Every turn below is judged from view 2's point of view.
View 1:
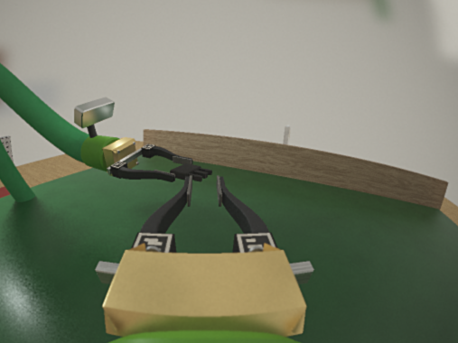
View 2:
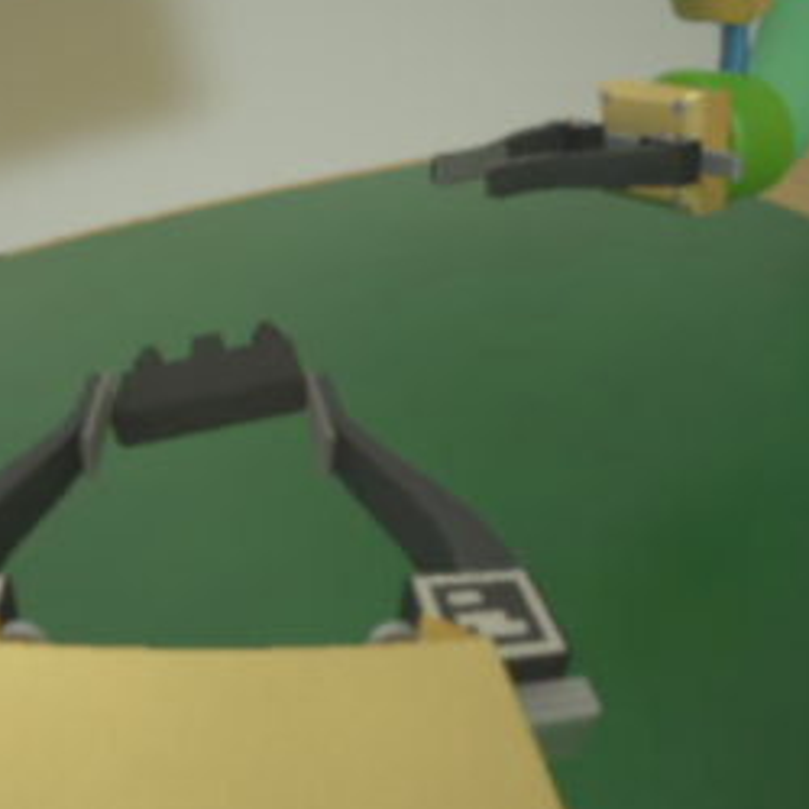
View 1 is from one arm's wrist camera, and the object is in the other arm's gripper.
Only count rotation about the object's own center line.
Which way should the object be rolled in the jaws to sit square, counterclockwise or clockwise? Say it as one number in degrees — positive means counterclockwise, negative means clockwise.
-13.2
